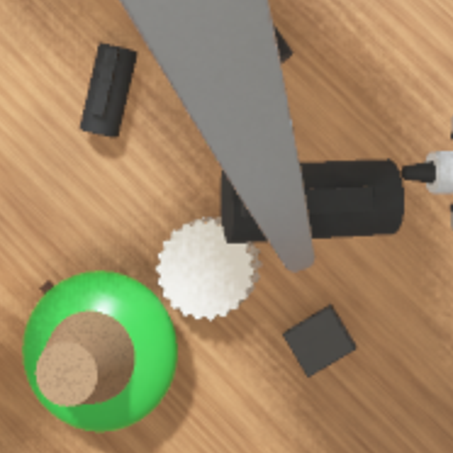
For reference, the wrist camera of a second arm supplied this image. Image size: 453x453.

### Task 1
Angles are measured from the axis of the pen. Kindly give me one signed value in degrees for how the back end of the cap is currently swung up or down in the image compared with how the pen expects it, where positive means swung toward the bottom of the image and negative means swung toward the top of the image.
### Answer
+2°
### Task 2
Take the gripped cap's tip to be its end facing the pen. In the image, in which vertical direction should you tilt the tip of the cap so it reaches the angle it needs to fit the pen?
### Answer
Down
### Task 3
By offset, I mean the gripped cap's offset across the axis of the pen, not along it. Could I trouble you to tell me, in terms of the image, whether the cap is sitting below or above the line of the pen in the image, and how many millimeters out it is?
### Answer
Below, 4.2 mm
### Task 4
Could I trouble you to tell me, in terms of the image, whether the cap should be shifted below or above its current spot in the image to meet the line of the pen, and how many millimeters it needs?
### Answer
Above, 4.2 mm
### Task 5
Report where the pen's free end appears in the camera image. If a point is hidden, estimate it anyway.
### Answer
(403, 172)
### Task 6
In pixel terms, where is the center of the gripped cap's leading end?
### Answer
(392, 196)
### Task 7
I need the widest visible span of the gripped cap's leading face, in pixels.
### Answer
76
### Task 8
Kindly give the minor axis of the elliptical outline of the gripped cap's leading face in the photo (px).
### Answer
25
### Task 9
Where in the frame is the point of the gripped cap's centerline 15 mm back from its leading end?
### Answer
(310, 200)
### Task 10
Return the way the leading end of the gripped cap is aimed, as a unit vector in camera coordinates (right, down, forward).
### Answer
[0.97, -0.02, 0.22]
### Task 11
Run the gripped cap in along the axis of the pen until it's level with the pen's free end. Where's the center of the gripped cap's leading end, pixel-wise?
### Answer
(402, 196)
